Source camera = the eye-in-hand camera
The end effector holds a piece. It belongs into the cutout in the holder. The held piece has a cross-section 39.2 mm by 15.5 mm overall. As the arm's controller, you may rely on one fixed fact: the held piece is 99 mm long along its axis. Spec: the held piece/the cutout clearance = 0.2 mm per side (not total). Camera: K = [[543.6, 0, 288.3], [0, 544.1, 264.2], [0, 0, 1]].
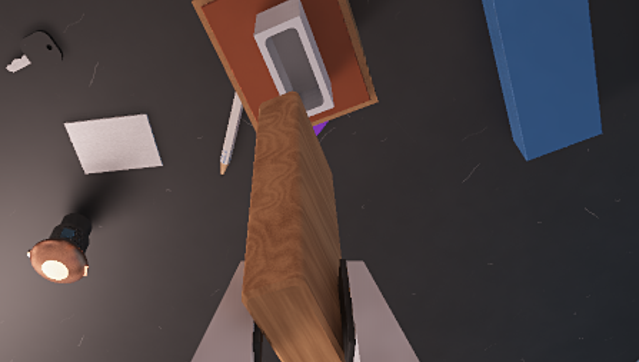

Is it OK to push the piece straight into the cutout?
Yes. It's lined up and straight, so push it straight in.
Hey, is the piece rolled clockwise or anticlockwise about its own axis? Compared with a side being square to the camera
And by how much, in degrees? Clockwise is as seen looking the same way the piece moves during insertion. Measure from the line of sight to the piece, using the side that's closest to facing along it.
Anticlockwise, 20.6°
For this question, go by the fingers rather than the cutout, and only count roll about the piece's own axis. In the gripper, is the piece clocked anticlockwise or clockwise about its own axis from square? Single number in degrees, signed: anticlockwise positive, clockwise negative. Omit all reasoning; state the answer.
22.5
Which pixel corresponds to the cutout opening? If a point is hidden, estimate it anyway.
(295, 73)
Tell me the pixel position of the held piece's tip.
(297, 141)
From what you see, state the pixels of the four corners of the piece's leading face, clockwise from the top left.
(261, 105), (294, 91), (329, 174), (299, 185)
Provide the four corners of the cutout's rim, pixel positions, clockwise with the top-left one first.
(262, 39), (295, 25), (325, 103), (295, 115)
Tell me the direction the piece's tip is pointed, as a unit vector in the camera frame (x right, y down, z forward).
[0.00, -0.66, 0.76]
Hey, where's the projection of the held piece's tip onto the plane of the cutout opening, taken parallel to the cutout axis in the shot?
(295, 73)
